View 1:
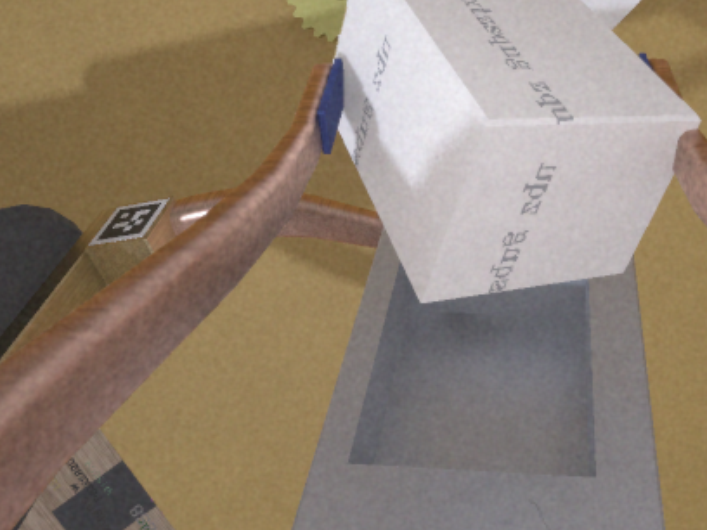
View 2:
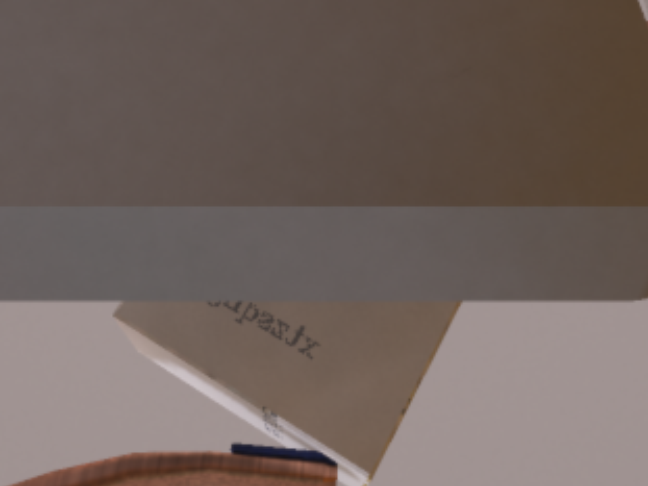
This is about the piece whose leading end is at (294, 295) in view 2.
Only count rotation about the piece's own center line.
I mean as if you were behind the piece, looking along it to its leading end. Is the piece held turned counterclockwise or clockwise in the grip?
Counterclockwise

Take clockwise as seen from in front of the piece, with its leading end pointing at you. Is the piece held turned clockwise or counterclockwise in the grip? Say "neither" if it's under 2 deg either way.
Clockwise

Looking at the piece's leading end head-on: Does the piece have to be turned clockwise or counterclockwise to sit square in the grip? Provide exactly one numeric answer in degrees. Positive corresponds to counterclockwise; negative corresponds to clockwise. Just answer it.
+25.6

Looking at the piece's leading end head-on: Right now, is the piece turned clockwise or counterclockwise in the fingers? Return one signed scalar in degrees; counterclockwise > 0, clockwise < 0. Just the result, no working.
-25.6
